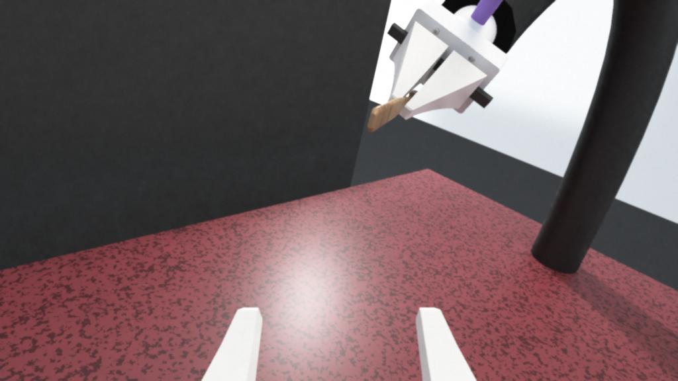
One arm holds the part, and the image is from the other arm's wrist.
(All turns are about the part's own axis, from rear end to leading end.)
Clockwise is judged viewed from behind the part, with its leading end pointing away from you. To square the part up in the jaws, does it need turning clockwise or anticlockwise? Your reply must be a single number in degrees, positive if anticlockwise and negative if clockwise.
+20
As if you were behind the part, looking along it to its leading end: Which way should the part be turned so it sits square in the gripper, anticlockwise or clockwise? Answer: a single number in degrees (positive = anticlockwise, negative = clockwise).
+20
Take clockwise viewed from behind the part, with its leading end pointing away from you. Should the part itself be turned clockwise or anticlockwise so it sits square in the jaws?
Anticlockwise
